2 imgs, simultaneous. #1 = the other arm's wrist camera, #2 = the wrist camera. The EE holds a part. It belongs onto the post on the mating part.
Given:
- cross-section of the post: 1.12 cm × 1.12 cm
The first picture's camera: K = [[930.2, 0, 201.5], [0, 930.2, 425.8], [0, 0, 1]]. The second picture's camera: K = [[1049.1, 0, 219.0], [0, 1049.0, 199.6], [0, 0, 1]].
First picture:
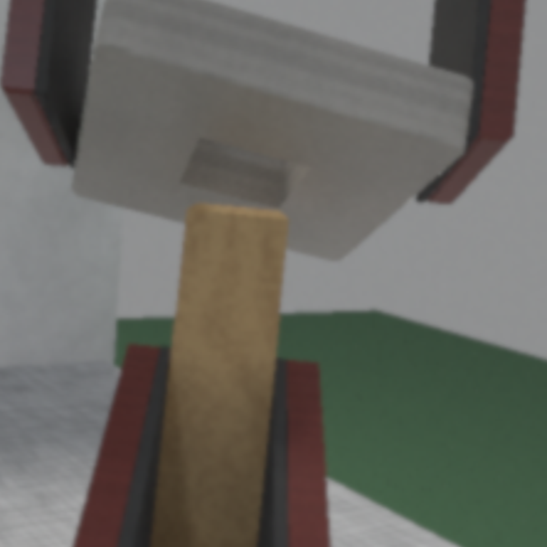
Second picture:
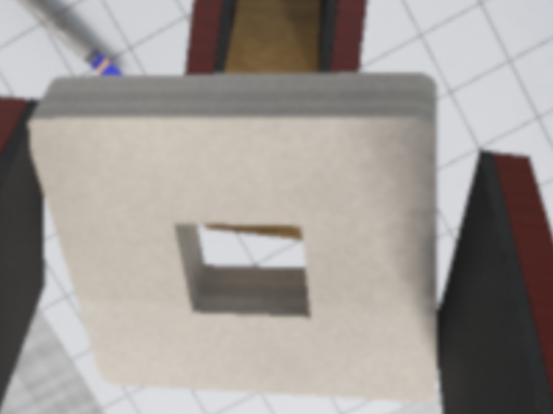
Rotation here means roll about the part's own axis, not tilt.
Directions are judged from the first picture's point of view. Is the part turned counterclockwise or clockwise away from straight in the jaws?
clockwise
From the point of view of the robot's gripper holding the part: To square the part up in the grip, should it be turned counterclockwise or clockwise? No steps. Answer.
clockwise
